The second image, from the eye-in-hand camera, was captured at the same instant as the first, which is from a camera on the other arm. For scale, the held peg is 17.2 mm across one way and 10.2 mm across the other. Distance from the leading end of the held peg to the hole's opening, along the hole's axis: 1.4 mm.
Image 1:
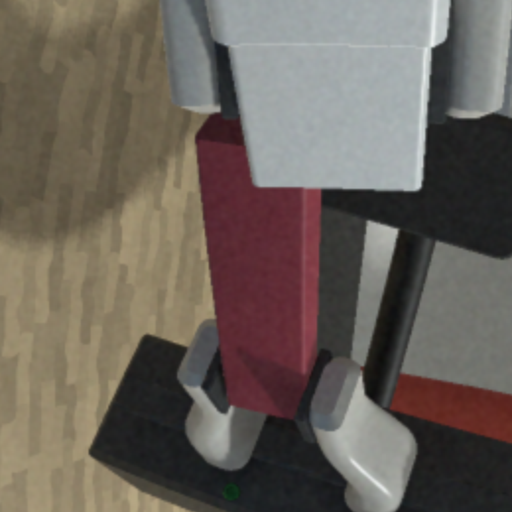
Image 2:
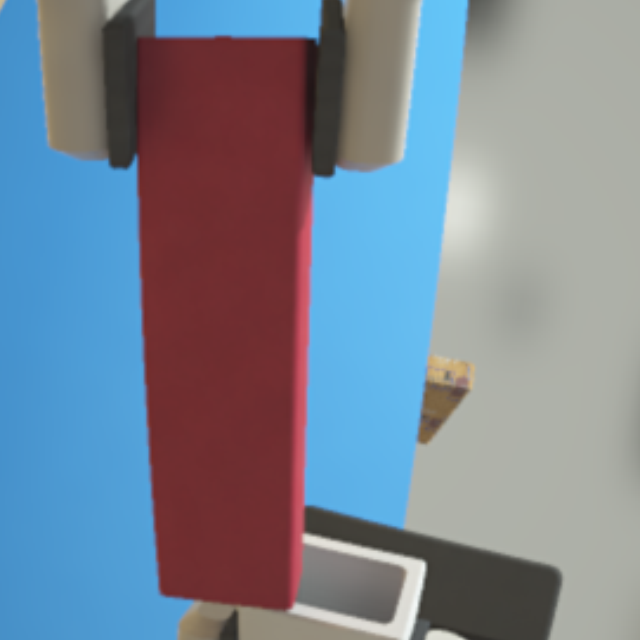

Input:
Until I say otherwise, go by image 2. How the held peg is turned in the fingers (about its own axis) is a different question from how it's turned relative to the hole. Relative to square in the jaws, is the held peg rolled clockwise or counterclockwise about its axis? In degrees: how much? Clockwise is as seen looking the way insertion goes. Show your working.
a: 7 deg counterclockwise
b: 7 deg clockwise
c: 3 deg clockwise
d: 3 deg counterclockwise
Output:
Across its leading end, its midline runs from (167, 572) to (298, 587)
Square in the fingers, that would run from (166, 577) to (298, 582)
So it's rolled about 7° clockwise
Final answer: b
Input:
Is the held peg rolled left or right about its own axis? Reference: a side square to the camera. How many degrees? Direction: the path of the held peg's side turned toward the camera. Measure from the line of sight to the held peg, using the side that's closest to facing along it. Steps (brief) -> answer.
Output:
Across its leading end, its midline runs from (167, 572) to (298, 587)
Square to the camera, that would run from (165, 581) to (298, 578)
So it's rolled about 13° left
Final answer: Left, 13 deg
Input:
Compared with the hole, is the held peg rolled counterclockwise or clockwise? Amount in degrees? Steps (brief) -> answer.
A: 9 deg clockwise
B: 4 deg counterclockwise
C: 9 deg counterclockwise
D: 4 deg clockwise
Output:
Across its leading end, its midline runs from (167, 572) to (298, 587)
Matched to the hole, that would run from (171, 567) to (295, 593)
So it's rolled about 9° counterclockwise
Final answer: C
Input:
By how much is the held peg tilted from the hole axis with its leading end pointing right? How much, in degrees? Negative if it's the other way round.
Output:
1
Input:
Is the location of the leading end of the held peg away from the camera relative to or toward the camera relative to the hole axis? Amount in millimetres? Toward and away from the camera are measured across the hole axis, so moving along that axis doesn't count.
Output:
Toward, 2.1 mm
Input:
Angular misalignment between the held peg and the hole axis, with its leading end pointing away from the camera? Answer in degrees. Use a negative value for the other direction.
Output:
-11
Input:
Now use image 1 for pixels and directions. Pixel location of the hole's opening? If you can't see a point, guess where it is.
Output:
(340, 149)
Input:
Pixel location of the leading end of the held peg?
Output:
(260, 128)
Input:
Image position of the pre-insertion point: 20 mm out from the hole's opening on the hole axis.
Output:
(345, 240)
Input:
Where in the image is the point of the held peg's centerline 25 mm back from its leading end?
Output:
(264, 253)
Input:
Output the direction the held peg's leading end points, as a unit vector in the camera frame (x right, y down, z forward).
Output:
[0.10, -0.69, -0.72]
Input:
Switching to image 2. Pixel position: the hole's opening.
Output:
(334, 580)
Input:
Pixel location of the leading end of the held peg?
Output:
(231, 580)
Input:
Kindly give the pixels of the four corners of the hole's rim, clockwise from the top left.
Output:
(282, 537), (409, 567), (392, 626), (256, 593)
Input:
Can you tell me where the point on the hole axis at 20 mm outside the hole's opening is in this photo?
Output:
(345, 463)
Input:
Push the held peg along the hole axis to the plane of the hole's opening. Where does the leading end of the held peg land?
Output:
(232, 587)
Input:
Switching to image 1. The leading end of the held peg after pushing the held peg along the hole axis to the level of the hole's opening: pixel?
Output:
(258, 121)
